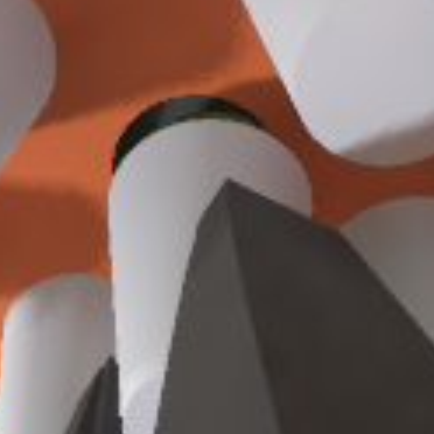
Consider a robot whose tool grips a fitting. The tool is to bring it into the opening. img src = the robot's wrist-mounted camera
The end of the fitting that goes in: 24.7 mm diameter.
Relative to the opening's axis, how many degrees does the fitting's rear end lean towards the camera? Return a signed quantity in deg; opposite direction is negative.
0
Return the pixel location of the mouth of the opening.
[195, 170]
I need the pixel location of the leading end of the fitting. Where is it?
[209, 178]
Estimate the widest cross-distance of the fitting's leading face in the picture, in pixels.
150
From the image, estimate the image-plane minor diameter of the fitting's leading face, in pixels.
128
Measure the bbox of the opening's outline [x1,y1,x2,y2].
[112, 95, 279, 238]
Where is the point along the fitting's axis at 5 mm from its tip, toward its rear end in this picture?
[209, 195]
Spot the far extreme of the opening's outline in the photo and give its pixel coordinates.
[194, 239]
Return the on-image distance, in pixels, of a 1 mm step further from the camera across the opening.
5.5
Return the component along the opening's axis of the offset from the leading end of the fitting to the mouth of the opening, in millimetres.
2.1
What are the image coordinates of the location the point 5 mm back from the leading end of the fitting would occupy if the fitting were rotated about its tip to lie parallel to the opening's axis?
[209, 195]
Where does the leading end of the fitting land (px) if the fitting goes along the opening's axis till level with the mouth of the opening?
[209, 171]
